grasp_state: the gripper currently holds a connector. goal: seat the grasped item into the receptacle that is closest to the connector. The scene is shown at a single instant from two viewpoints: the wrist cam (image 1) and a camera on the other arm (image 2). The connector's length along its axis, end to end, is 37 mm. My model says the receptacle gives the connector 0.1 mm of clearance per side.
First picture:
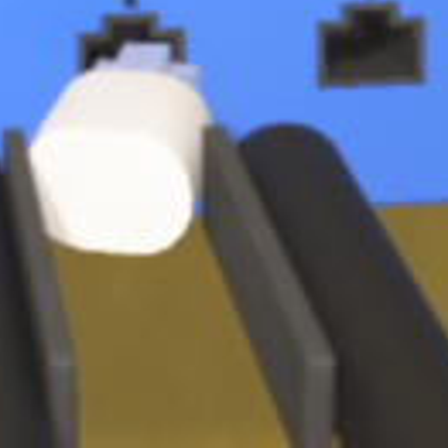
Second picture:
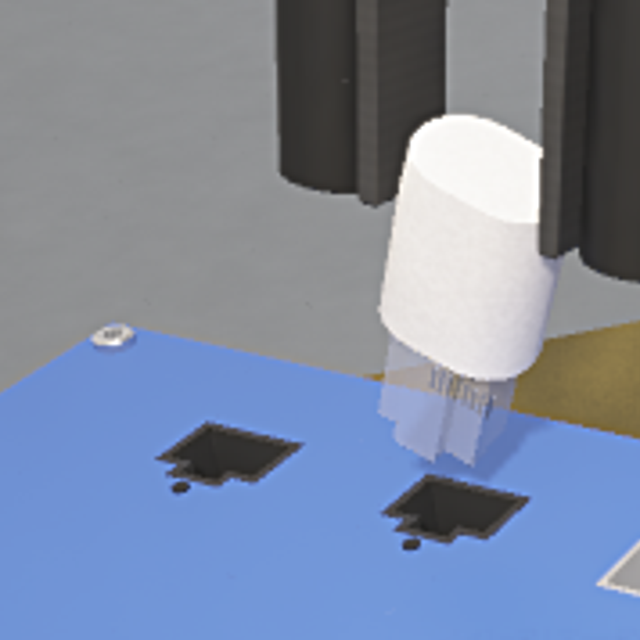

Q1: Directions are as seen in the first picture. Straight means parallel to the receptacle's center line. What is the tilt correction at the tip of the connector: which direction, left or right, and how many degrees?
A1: Left, 24°
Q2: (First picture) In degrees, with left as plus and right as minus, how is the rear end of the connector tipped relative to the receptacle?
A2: +24°
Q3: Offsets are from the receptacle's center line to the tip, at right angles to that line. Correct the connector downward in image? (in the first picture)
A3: Yes
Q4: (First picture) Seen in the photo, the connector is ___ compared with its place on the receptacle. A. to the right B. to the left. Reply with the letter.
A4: B
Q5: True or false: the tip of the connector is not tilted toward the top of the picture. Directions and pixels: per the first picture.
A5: True
